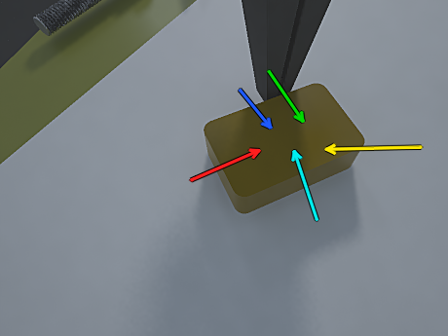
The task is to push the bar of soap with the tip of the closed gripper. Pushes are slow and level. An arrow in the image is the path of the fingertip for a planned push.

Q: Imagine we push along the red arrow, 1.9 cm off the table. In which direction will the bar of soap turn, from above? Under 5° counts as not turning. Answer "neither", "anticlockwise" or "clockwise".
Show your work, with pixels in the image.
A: The push goes from (191, 179) to (258, 150).
In the image, it goes mostly right.
The center of mass is at (281, 145). Projected to the push's height, it's at (282, 140).
The push's line passes through the center of mass.
Pushing right, through the center of mass, slides it with almost no turn.
Answer: neither
